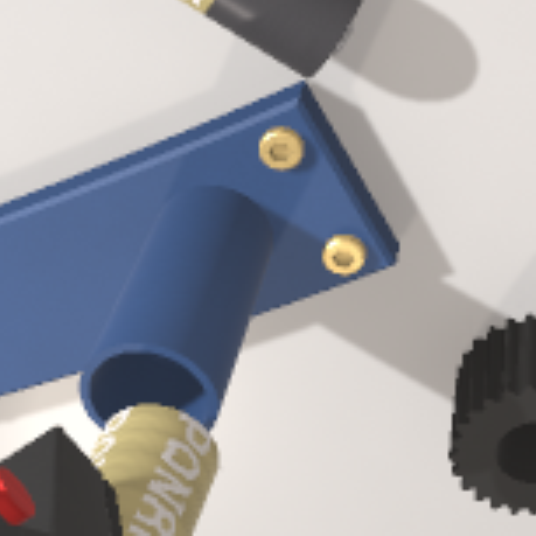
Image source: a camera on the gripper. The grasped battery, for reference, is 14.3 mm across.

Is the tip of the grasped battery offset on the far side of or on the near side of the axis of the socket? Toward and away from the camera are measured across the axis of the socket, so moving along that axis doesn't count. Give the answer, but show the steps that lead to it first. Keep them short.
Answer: Tip at (161, 449), socket at (148, 399)
Gap along the axis ≈ 6.3 mm
Pushed straight in, it lands at (173, 417)
Its miss has a component of 8.4 px to the far side
Scale that way ≈ 6.0 px/mm
Offset = 8.4 / 6.0 = 1.4 mm
So: far side

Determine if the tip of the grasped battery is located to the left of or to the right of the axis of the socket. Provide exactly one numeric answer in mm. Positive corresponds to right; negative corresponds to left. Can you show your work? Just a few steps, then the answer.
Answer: Tip at (161, 449), socket at (148, 399)
Gap along the axis ≈ 6.3 mm
Pushed straight in, it lands at (173, 417)
Its miss has a component of 30.4 px right
Scale that way ≈ 8.21 px/mm
Offset = 30.4 / 8.21 = 3.7 mm
So: +3.7
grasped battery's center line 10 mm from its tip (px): (137, 501)
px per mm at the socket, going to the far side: 6.0
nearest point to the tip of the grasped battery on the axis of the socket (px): (134, 431)
